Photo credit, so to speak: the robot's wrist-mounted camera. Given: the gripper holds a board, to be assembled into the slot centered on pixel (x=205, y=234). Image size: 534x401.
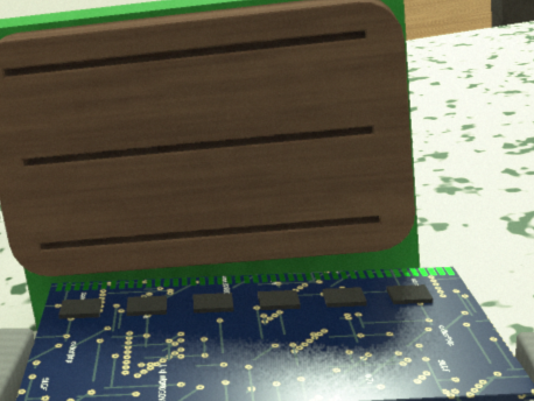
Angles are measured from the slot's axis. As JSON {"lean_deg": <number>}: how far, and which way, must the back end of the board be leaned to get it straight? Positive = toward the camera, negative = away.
{"lean_deg": -2.0}
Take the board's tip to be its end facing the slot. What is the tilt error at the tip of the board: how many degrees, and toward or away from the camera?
2.0° away from the camera
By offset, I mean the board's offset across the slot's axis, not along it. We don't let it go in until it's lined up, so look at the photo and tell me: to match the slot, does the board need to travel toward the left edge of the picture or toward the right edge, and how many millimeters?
Toward the left edge, 13.2 mm
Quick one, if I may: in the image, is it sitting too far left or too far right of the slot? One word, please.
right
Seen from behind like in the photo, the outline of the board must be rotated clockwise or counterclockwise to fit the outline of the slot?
counterclockwise
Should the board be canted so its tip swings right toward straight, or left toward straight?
Right
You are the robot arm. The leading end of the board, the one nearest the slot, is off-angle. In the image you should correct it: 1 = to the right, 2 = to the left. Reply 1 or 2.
1
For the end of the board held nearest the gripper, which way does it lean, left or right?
right
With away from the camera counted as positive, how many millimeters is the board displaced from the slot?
-6.7 mm
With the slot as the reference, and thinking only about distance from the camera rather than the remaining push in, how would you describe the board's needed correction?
Further from the camera
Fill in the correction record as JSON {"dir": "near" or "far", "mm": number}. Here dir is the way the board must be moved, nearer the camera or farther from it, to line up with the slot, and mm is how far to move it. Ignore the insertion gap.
{"dir": "far", "mm": 6.7}
